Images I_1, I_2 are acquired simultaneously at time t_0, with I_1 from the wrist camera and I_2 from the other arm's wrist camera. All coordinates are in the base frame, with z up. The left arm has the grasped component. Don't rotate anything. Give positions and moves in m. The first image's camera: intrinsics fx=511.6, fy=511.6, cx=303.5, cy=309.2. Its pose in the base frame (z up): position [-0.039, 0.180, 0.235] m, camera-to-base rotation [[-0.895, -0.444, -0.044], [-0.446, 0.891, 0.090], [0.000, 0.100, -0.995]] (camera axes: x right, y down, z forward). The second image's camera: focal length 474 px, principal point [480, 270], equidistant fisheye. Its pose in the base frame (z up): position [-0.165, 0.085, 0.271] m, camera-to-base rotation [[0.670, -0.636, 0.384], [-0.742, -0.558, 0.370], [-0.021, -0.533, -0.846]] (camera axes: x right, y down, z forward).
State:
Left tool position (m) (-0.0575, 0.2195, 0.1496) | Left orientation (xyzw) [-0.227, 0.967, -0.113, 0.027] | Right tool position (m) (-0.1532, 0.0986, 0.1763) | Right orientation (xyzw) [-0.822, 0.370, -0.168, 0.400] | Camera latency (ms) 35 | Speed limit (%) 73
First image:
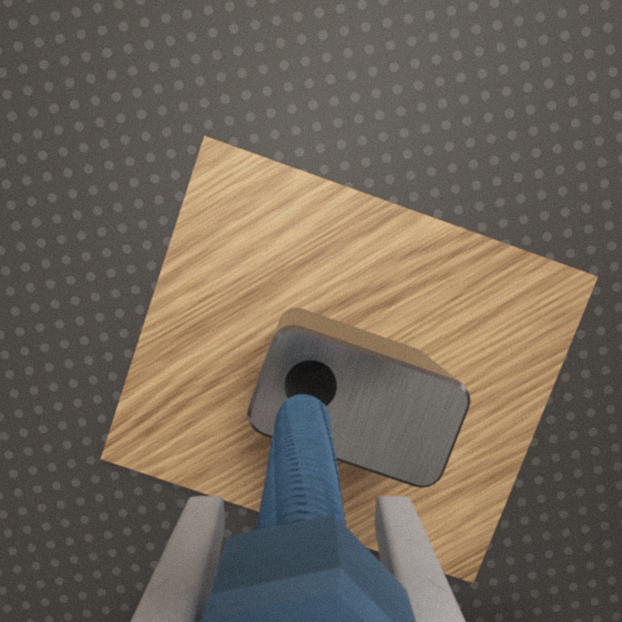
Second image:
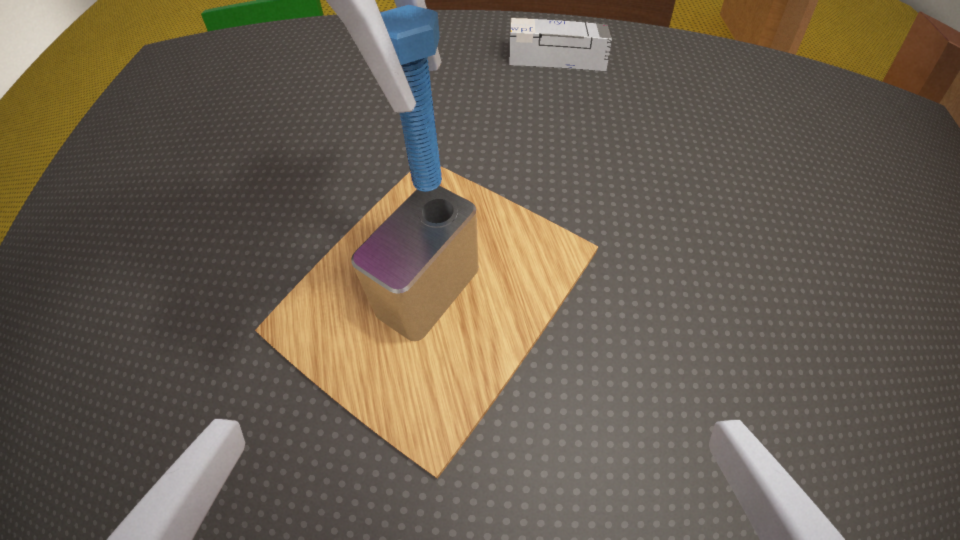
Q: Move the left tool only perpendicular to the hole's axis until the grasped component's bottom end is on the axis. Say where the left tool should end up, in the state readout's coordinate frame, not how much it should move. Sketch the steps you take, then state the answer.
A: Now at (-0.0575, 0.2195, 0.1496)
Move by (-0.0001, -0.0055, 0.0000)
x: -0.0575 - 0.0001 = -0.0576
y: 0.2195 - 0.0055 = 0.2140
z: 0.1496 + 0.0000 = 0.1496
So: (-0.0576, 0.2140, 0.1496)
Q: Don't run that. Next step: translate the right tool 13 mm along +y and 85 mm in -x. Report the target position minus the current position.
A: (-0.0850, 0.0130, 0.0000)
